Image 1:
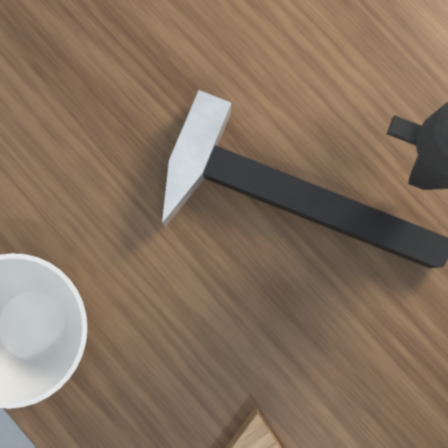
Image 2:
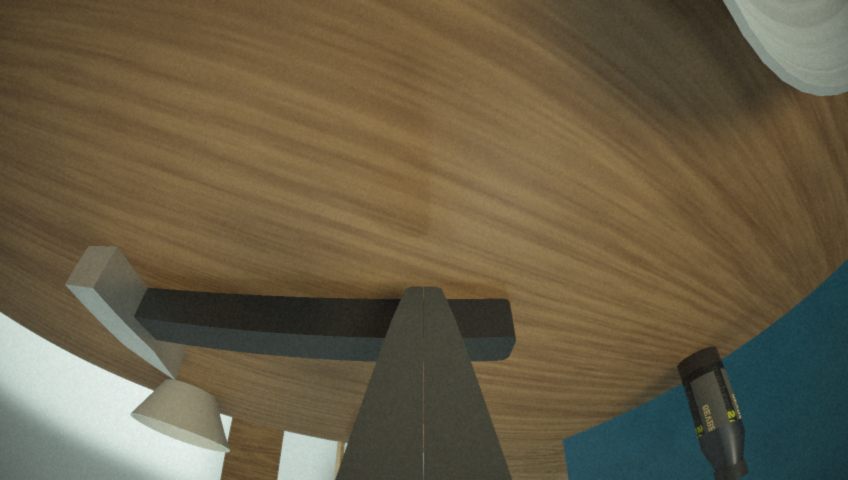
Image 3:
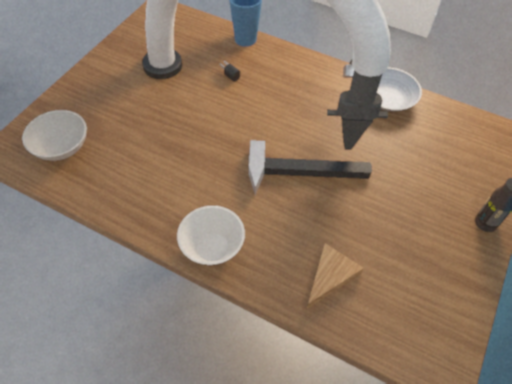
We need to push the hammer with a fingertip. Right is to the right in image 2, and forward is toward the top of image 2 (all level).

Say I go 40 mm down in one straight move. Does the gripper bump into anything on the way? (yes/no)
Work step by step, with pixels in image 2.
Path of the gripper's tip: (423, 290) to (423, 219)
Height above the table: 19 mm to -21 mm
After 19 mm, a finger hits the table at (423, 249).
Answer: yes
